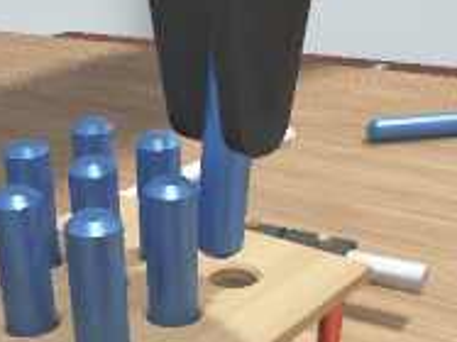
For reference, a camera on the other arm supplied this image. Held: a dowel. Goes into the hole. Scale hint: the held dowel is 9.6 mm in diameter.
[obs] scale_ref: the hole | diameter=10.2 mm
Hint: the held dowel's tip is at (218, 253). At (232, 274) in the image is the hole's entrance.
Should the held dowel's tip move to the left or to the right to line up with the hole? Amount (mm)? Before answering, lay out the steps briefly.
Bottom at (218, 253), hole at (232, 274)
Gap along the axis ≈ 6.3 mm
Pushed straight in, it lands at (218, 281)
Its miss has a component of 14.2 px to the left
Scale that way ≈ 4.91 px/mm
Offset = 14.2 / 4.91 = 2.9 mm
=> right, 2.9 mm

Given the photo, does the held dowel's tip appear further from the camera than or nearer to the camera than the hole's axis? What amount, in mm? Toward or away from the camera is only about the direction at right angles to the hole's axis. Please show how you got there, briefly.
Bottom at (218, 253), hole at (232, 274)
Gap along the axis ≈ 6.3 mm
Pushed straight in, it lands at (218, 281)
Its miss has a component of 7.0 px nearer to the camera
Scale that way ≈ 2.23 px/mm
Offset = 7.0 / 2.23 = 3.1 mm
=> nearer, 3.1 mm

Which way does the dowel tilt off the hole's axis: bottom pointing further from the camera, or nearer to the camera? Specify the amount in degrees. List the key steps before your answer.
If it were straight, the dowel would be seen about 65° from end-on
It's seen about 70° from end-on
Its top leans 70 - 65 = 5° further from the camera, so its bottom points nearer to the camera
=> nearer, 5°

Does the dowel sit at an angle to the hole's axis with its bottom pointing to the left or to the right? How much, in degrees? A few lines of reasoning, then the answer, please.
Bottom at (218, 253)
10 mm back along its center line: (222, 204)
If it were straight, that would be at (218, 206)
The difference has a component of 3.5 px to the right
At about 5.21 px/mm, that's 3.5 / 5.21 = 0.7 mm
Its top leans asin(0.7 / 10) = 4° that way, so its bottom points to the left
=> left, 4°

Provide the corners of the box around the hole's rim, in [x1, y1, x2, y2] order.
[207, 263, 257, 286]

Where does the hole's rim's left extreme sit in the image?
(207, 274)

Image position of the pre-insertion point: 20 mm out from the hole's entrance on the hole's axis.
(234, 182)

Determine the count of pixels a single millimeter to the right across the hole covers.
4.9

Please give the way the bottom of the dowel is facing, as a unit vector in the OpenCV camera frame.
[-0.03, 0.91, 0.42]
